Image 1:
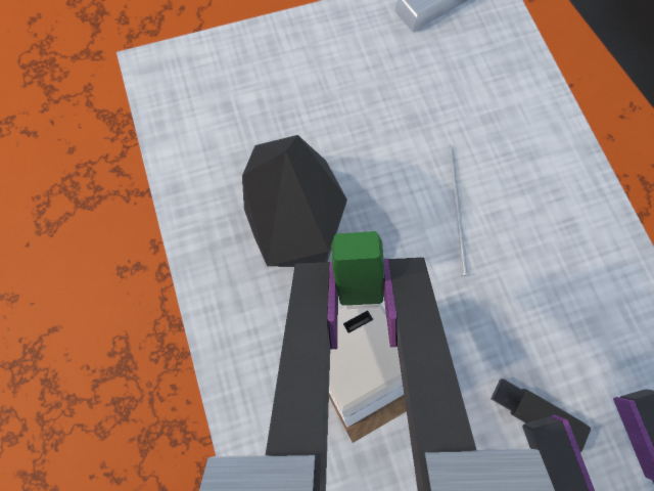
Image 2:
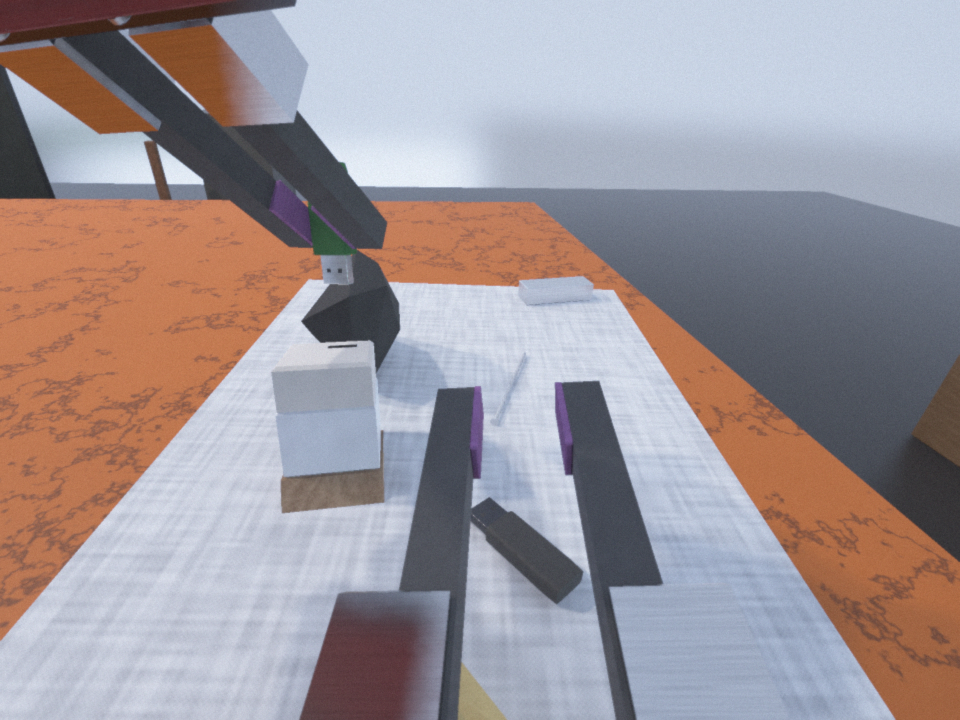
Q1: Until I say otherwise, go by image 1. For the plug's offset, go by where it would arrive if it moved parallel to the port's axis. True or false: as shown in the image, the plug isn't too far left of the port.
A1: True
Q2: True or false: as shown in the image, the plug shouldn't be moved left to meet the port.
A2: False
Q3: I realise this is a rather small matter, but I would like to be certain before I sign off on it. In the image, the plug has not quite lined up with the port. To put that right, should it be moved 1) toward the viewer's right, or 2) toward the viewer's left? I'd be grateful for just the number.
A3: 2
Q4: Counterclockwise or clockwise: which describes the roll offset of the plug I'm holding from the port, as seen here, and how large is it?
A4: Clockwise, 27°.
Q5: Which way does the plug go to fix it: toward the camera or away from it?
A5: Away from the camera, 2.2 mm.
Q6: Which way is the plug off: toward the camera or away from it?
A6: Toward the camera, 2.2 mm.
